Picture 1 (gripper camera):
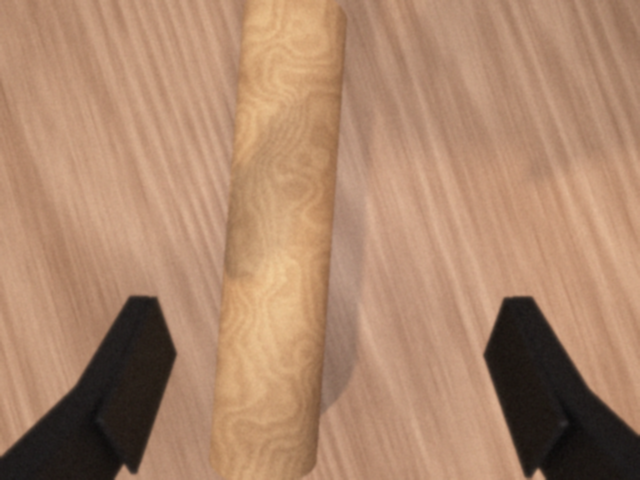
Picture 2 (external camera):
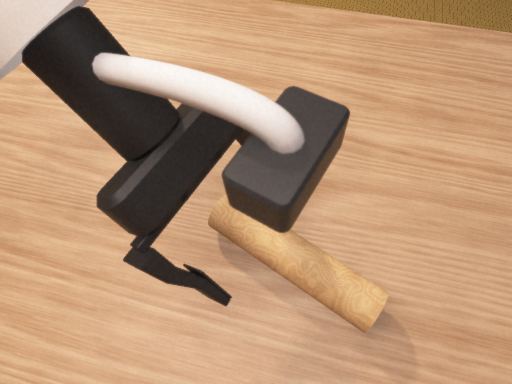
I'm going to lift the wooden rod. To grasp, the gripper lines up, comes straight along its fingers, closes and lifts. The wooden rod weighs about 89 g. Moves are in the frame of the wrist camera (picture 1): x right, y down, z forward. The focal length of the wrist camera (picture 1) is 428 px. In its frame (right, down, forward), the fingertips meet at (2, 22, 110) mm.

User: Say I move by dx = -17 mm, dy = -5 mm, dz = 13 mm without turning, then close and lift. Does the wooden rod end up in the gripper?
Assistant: No

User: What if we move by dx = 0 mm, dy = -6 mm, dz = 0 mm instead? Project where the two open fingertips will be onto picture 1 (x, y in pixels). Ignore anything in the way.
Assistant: (168, 301) and (492, 301)

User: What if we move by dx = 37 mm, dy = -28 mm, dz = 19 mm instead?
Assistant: (313, 219) and (589, 219)

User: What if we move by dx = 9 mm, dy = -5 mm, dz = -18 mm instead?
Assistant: (180, 319) and (568, 320)
